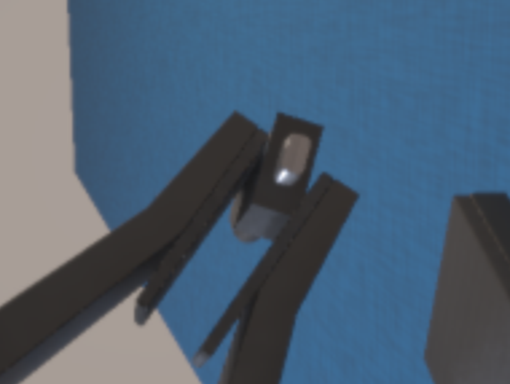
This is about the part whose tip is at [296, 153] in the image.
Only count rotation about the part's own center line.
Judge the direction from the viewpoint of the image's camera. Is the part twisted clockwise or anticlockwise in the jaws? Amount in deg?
anticlockwise, 19°
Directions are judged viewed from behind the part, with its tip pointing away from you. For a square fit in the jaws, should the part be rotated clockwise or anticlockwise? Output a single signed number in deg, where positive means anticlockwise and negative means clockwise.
19
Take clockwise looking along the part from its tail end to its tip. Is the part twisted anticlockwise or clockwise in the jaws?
clockwise
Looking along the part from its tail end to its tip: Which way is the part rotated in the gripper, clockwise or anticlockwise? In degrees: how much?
clockwise, 19°
